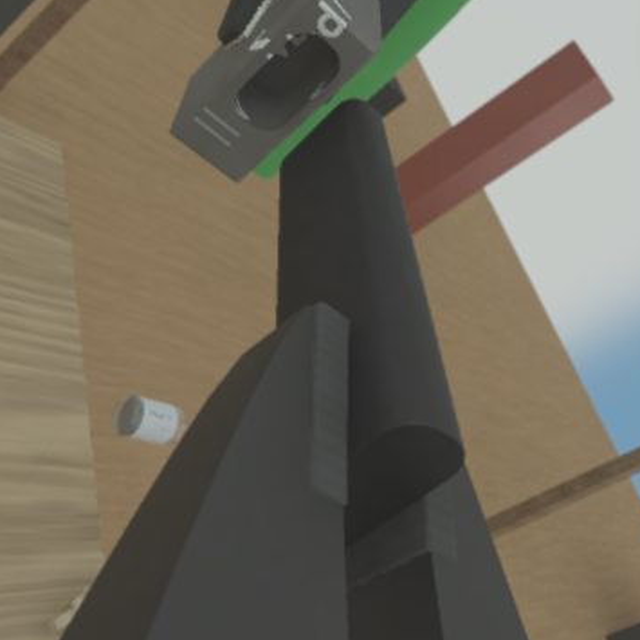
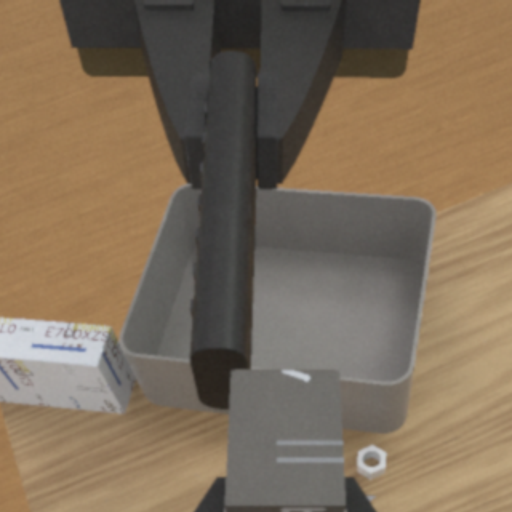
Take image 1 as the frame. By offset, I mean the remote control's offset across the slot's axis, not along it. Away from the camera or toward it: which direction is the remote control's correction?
Toward the camera.
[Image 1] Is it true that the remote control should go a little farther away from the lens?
No
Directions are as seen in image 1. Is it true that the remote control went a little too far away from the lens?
Yes
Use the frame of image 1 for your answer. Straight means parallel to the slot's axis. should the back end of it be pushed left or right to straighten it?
left
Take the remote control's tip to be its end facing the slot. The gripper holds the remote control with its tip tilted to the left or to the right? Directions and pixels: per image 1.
The tip is tilted to the left.
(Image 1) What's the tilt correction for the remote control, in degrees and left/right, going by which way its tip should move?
4° right
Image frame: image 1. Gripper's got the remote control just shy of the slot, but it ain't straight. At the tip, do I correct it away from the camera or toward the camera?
Toward
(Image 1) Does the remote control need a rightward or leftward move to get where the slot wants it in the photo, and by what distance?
Leftward, 13 mm
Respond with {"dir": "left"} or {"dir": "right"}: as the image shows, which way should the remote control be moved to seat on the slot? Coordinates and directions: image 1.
{"dir": "left"}
